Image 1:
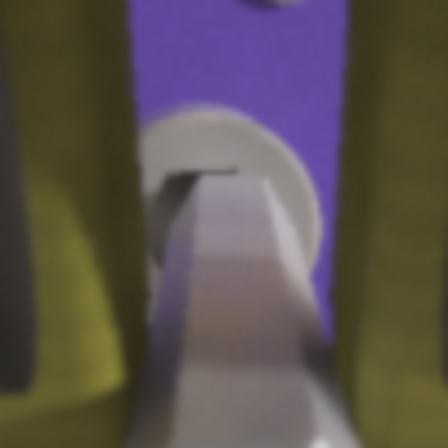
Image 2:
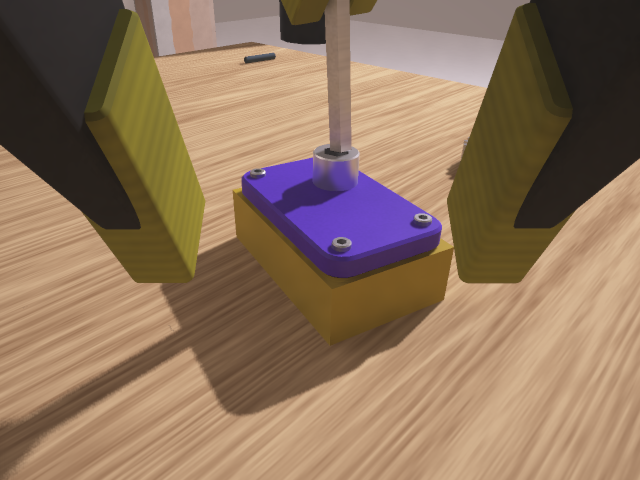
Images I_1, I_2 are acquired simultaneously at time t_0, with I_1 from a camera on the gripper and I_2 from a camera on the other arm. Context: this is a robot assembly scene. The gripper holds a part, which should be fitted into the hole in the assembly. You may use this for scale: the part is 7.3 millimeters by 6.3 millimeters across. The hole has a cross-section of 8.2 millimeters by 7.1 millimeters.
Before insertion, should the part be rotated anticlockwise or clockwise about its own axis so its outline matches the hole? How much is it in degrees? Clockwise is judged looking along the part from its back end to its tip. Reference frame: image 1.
1.8 deg anticlockwise
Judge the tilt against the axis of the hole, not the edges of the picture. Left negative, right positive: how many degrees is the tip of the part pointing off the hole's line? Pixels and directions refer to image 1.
4.5°
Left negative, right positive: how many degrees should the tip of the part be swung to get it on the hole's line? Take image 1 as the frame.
-4.5°
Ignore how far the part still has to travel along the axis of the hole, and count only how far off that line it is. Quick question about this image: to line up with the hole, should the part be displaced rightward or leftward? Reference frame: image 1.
It should be displaced leftward.
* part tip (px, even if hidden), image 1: (232, 226)
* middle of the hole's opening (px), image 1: (204, 229)
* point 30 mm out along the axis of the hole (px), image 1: (252, 318)
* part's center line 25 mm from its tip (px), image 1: (235, 297)
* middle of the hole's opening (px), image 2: (336, 151)
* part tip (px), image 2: (340, 148)
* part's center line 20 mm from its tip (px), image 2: (338, 81)
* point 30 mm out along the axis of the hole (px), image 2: (340, 43)
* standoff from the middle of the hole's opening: 0.4 mm
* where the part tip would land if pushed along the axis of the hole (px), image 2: (340, 150)
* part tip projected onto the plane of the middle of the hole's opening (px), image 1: (231, 226)
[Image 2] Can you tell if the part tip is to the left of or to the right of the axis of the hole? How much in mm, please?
1.3 mm right
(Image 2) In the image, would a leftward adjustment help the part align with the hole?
Yes
